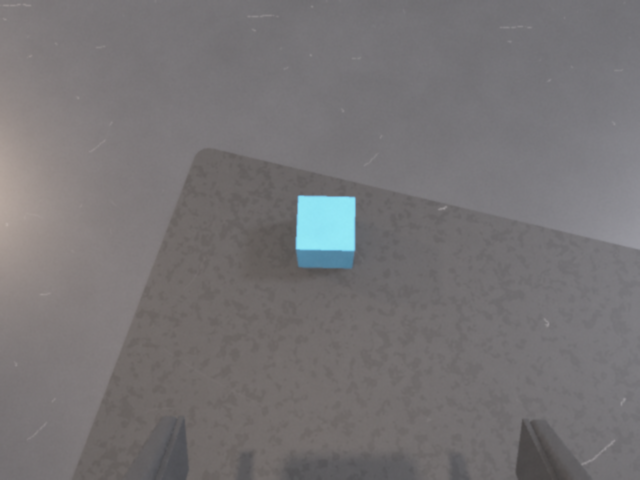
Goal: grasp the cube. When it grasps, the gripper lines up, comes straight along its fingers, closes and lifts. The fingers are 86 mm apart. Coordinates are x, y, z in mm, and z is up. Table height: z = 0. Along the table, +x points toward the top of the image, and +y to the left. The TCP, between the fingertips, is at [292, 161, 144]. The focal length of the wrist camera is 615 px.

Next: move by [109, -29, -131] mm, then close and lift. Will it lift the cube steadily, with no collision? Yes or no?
No

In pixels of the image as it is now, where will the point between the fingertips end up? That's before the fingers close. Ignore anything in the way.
[393, 233]

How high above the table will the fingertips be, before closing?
13 mm

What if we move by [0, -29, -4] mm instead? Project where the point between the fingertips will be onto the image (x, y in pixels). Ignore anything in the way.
[459, 444]

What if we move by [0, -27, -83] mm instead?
[413, 452]

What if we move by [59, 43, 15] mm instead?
[193, 211]

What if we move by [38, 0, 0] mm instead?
[349, 302]
